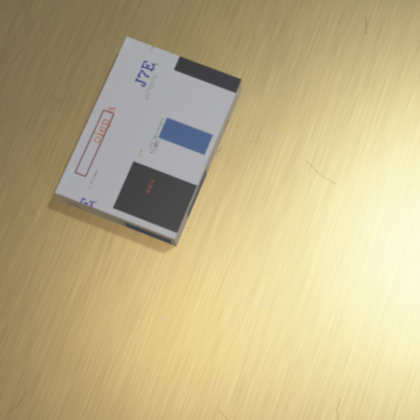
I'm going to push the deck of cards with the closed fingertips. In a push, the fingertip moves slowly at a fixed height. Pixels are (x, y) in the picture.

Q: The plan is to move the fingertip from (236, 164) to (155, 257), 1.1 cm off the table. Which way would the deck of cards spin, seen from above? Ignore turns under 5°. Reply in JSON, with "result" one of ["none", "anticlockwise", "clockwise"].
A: {"result": "clockwise"}
